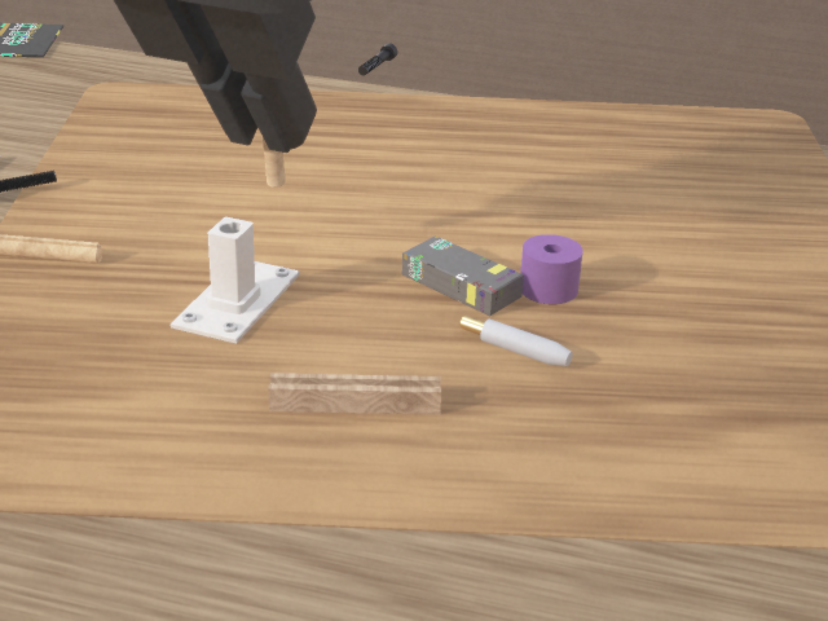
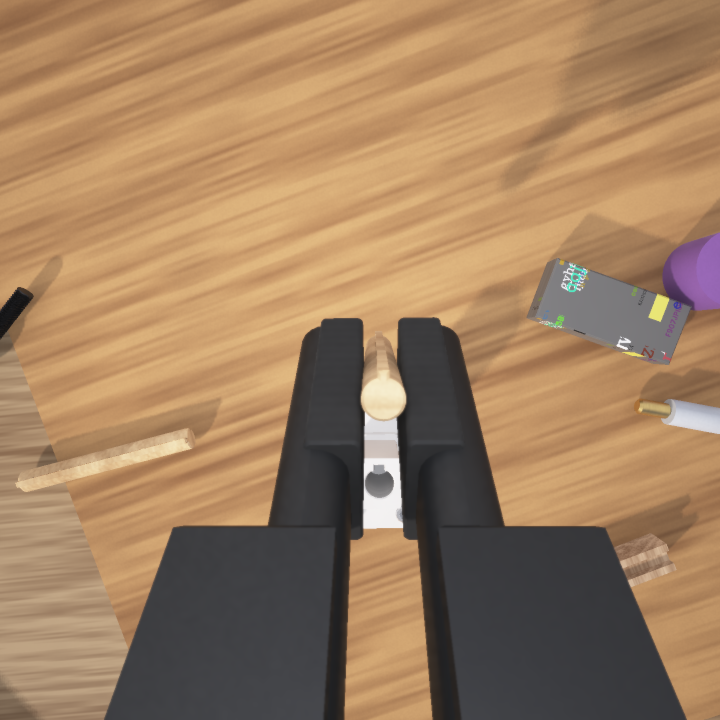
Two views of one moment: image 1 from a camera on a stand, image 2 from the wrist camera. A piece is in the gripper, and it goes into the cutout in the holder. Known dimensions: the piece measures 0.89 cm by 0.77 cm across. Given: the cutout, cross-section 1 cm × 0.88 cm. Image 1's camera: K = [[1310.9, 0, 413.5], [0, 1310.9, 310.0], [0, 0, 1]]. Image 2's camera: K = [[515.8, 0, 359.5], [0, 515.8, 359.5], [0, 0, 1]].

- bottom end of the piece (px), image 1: [276, 183]
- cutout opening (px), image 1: [230, 227]
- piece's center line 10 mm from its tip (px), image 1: [274, 162]
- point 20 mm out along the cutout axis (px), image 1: [228, 181]
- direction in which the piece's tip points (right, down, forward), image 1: [0.01, 0.79, 0.62]
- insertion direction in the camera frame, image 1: [-0.03, 0.85, 0.52]
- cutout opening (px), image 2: [379, 483]
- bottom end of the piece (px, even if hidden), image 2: [378, 348]
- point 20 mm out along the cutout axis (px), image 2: [380, 505]
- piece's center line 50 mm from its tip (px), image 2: [381, 383]
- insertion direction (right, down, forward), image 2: [0.03, -0.04, 1.00]
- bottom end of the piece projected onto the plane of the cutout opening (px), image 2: [378, 347]
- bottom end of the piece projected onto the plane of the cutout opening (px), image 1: [276, 186]

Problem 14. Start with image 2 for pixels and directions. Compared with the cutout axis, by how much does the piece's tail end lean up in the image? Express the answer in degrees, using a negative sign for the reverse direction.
-7

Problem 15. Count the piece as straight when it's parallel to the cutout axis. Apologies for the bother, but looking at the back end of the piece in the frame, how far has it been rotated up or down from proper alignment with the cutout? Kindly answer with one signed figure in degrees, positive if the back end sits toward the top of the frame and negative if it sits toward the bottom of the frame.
-7°

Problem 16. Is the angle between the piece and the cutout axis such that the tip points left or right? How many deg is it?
0 deg

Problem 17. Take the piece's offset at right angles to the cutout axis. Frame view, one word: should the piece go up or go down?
down

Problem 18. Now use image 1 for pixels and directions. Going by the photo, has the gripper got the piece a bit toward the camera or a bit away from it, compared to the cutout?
A bit away from the camera, 36 mm.

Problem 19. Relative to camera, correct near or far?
Near

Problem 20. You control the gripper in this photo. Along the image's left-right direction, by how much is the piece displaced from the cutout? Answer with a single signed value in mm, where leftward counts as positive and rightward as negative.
-19 mm

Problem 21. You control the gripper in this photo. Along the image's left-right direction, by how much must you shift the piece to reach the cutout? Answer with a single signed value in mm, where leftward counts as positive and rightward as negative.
+19 mm
